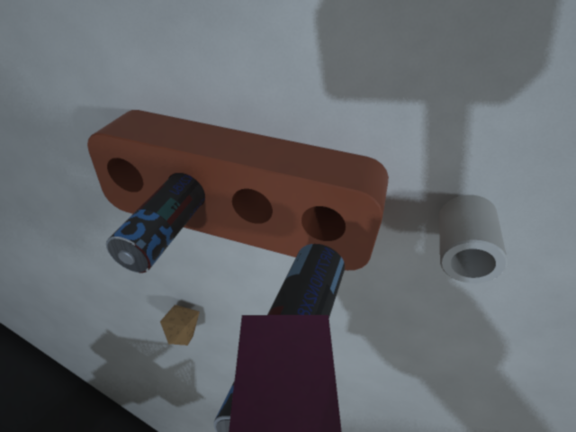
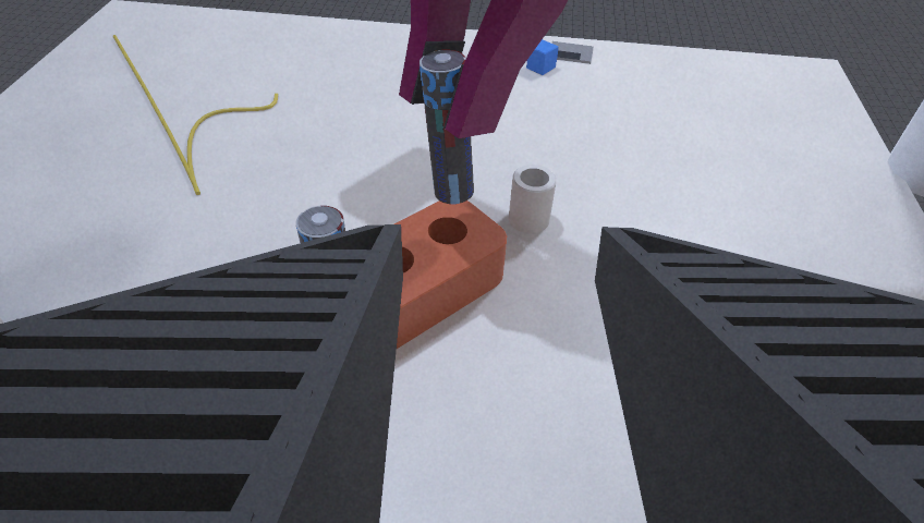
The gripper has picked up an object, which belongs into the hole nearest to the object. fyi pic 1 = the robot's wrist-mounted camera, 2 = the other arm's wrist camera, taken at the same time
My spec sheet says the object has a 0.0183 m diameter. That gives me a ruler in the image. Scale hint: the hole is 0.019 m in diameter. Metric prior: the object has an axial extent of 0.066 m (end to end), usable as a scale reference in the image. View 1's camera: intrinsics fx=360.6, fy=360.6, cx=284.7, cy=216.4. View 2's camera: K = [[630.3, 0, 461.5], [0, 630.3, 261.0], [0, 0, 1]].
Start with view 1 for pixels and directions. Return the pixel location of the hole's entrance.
(323, 224)

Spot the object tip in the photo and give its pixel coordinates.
(320, 262)

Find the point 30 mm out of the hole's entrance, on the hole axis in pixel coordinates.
(304, 276)

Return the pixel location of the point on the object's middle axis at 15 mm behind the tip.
(309, 291)

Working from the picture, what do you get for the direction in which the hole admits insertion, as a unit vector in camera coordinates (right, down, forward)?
[0.30, -0.61, 0.73]

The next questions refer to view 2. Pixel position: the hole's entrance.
(447, 230)

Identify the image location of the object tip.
(454, 192)

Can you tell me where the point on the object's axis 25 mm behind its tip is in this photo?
(450, 146)

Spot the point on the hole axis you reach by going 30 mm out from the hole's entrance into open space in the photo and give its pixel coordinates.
(448, 181)

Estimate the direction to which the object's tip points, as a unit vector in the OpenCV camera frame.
[0.06, 0.71, 0.70]

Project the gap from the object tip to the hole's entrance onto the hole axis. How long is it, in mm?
21.7 mm

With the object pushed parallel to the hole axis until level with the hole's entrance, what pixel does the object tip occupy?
(453, 226)

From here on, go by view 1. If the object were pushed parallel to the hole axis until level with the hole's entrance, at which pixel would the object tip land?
(332, 225)

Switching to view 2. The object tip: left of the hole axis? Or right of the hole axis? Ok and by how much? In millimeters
2.8 mm right

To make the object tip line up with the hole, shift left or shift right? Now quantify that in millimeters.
2.8 mm left

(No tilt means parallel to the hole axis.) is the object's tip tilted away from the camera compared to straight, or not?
no

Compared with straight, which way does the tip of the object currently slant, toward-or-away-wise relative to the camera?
Toward the camera

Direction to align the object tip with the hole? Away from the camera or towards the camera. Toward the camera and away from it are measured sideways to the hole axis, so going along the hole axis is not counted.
towards

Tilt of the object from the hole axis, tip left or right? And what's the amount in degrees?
5° right

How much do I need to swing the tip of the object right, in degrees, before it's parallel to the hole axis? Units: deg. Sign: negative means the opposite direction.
-5
